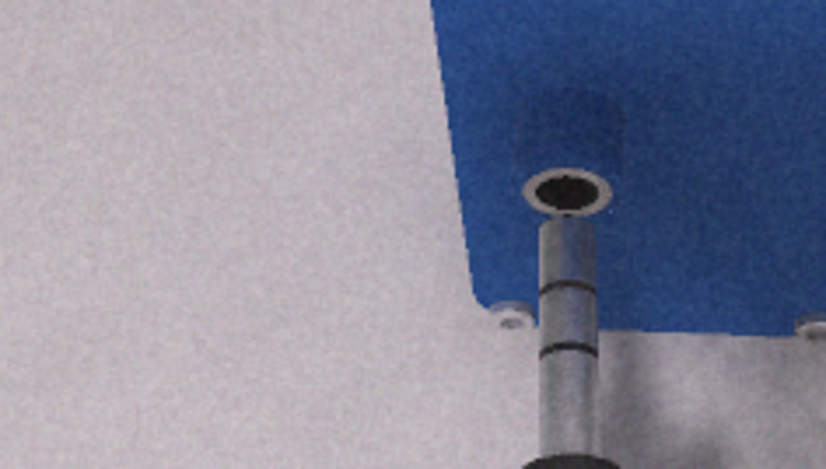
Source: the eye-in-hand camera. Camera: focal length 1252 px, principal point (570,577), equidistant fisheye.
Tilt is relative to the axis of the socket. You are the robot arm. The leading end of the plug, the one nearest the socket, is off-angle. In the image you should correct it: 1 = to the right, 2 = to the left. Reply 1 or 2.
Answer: 1
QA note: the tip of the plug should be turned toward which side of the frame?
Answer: Right
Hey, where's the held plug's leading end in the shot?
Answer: (567,224)
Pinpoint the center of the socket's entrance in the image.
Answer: (567,193)
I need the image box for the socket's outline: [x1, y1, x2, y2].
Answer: [535, 175, 599, 209]
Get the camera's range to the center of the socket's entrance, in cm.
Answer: 14.1 cm
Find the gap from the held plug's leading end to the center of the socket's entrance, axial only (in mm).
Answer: 2.9 mm
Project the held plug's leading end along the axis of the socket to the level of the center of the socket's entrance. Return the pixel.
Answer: (567,203)
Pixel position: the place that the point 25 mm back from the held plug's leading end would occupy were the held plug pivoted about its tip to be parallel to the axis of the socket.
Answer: (558,429)
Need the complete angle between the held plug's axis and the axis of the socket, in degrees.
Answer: 3 degrees
